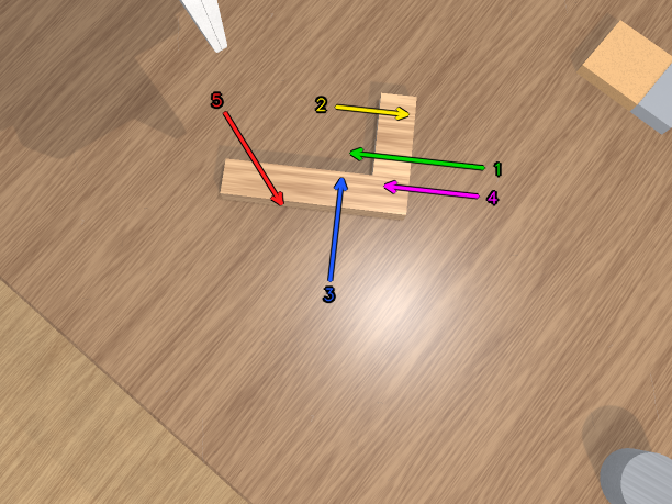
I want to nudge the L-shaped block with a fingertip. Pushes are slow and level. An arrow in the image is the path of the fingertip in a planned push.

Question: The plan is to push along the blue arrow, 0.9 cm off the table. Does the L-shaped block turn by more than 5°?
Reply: No
